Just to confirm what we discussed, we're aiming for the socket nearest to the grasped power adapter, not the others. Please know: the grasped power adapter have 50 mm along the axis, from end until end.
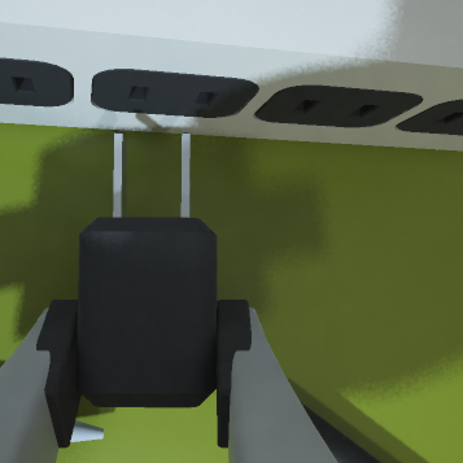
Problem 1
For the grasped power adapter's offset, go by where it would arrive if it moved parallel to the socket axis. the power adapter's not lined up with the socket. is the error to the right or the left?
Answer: to the left
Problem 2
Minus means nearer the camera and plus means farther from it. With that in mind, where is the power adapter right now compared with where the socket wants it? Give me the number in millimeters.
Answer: +2.7 mm
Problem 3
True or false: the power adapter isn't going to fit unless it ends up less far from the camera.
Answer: True
